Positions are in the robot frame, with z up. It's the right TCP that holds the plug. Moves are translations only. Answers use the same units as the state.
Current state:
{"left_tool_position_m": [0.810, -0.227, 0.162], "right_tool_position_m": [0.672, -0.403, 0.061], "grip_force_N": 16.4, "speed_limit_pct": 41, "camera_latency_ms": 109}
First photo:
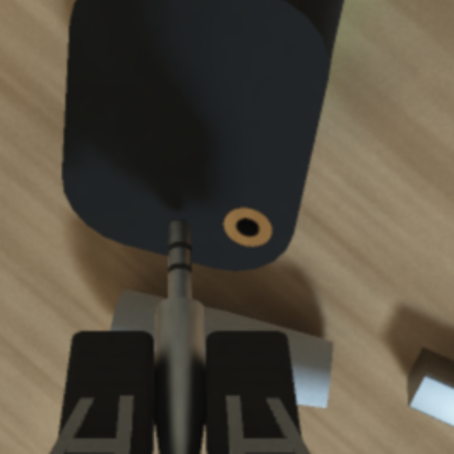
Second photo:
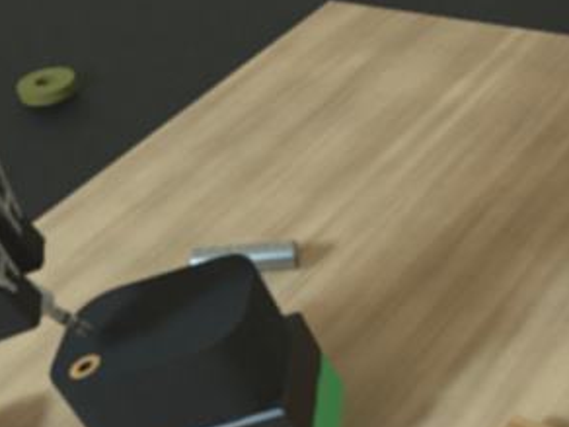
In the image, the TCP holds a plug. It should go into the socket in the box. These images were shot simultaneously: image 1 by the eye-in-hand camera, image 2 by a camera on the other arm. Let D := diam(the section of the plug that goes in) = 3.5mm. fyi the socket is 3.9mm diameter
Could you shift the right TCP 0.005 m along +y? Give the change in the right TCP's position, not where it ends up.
[0.000, 0.005, 0.000]
